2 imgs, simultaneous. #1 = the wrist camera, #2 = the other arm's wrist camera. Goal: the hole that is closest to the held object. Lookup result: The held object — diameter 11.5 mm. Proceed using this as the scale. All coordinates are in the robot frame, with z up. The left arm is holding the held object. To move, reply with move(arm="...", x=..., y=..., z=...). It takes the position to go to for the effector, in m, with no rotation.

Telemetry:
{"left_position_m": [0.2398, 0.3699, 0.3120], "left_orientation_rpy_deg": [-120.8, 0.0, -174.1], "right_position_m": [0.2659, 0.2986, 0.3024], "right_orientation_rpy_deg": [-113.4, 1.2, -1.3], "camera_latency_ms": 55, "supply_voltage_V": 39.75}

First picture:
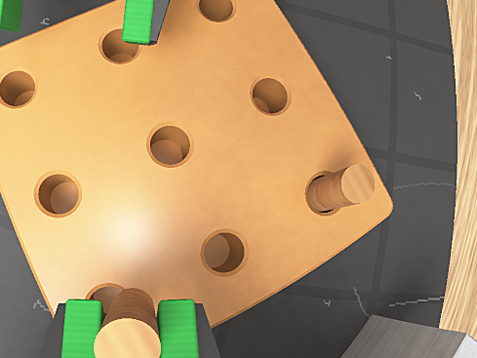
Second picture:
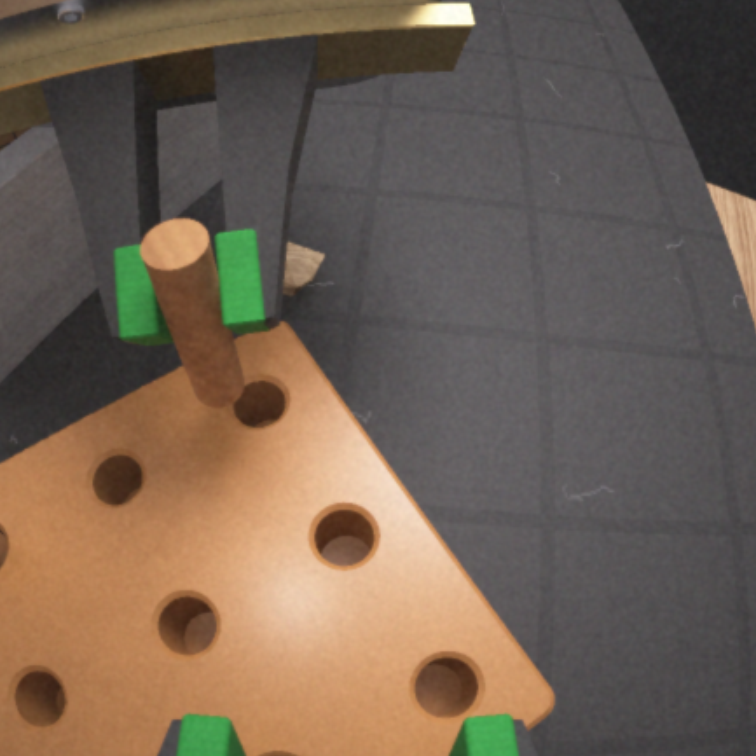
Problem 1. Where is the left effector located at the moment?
[0.2398, 0.3699, 0.3120]
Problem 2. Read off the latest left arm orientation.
[-120.8, 0.0, -174.1]
